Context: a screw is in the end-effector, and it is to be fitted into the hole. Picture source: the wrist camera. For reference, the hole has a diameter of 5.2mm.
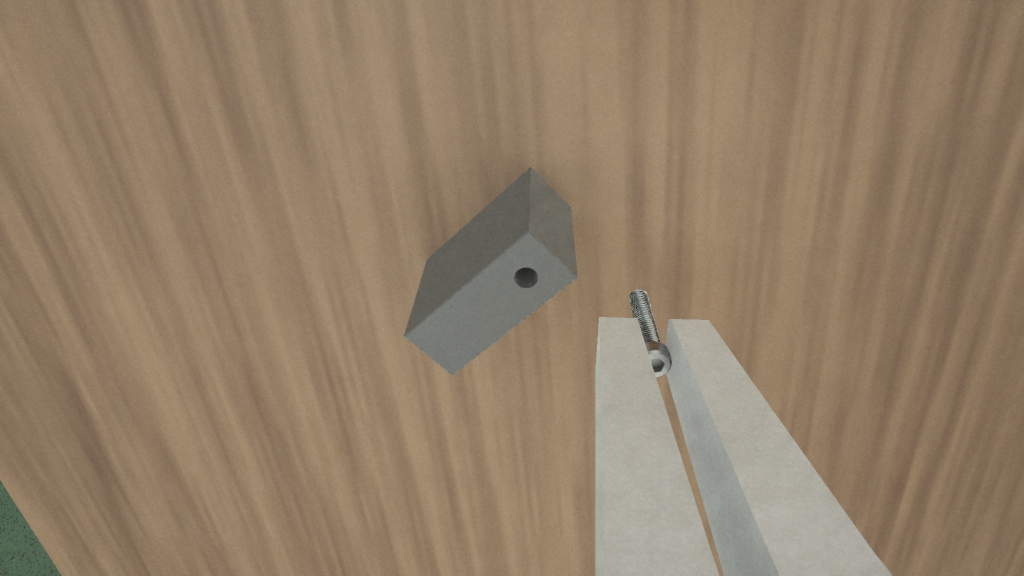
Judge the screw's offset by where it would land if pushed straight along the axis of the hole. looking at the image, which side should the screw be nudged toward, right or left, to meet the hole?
left
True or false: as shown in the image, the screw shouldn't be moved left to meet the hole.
False
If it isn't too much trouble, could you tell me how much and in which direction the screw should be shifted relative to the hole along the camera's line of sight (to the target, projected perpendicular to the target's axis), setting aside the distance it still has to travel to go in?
4.4 mm toward the camera
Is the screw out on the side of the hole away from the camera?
Yes
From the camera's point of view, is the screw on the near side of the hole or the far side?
The far side.
